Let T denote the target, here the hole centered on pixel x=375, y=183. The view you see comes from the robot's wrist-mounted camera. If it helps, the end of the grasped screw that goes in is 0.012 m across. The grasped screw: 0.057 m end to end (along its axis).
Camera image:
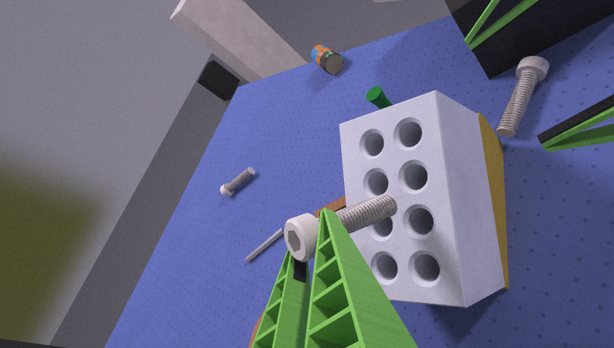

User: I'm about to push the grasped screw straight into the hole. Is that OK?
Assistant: Not yet. Swing the grasped screw's rear end 17° up in the image and 12° toward the camera, pivoting on its tip. Shift the grasped screw 10.4 mm up in the image and 14.8 mm away from the camera. Then guide it straight in.
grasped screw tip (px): (389, 204)
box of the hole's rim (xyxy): [365, 171, 386, 195]
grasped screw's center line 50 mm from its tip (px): (307, 236)
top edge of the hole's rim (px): (376, 171)
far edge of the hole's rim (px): (365, 183)
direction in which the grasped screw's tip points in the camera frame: [0.81, -0.22, 0.54]
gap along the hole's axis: 9.4 mm
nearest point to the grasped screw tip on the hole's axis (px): (365, 182)
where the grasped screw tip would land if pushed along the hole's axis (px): (398, 204)
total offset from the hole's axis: 18.1 mm
